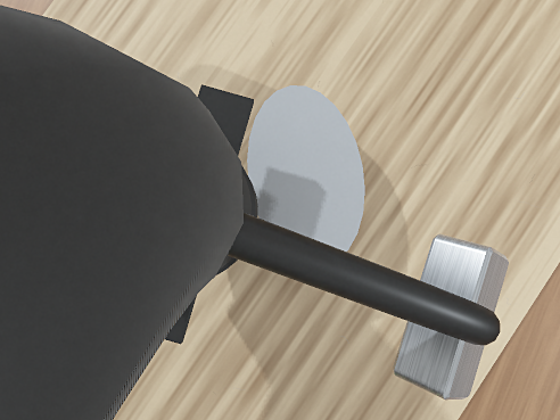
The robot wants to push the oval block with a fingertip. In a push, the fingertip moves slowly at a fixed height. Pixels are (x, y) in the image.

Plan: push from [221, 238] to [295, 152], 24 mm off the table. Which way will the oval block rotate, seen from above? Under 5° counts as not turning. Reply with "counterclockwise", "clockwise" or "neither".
clockwise
